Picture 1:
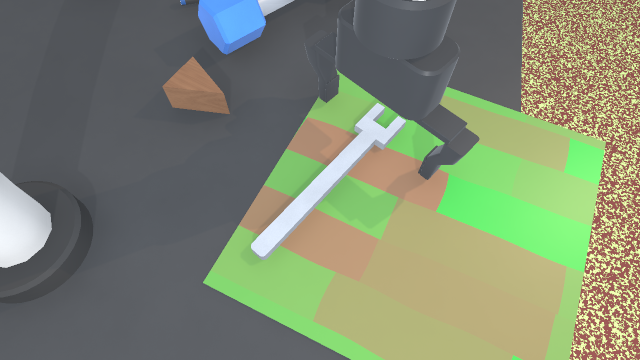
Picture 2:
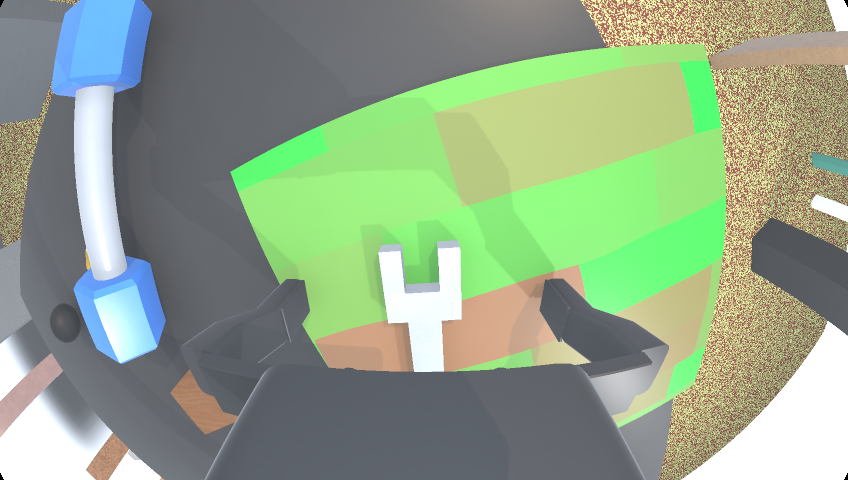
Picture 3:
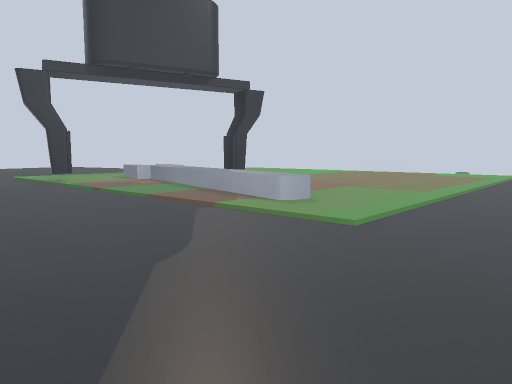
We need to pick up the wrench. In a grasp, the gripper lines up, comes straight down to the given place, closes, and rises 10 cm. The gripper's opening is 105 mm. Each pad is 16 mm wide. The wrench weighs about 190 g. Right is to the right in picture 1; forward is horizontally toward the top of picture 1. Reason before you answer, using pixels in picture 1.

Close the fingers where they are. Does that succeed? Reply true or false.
Open fingertips: (332, 98) and (423, 167)
Their height above the table: 4 mm
Way in: clear.
The fingers overlap it by 4 mm from their tips.
Width at the pads: 31 mm
Once gripped, the pads press on it head-on.
Weight: about 190 g
Center of mass: (336, 171), 55 mm horizontally from the middle of where it's gripped
The pads can hold that.
Answer: true
